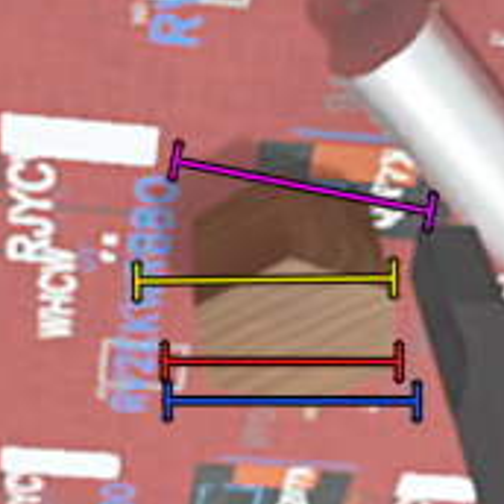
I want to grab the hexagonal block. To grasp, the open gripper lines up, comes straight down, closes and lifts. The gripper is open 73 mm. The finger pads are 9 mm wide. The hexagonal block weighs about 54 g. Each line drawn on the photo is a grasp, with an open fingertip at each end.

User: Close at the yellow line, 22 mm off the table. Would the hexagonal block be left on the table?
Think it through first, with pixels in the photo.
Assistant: Open fingertips: [137, 281] and [393, 278]
Way in: clear.
The fingers overlap it by 14 mm from their tips.
Width at the pads: 55 mm
Once gripped, the pads press on it head-on.
Weight: about 54 g
Center of mass: [289, 291], 9 mm horizontally from the middle of where it's gripped
The pads can hold that.
Answer: No
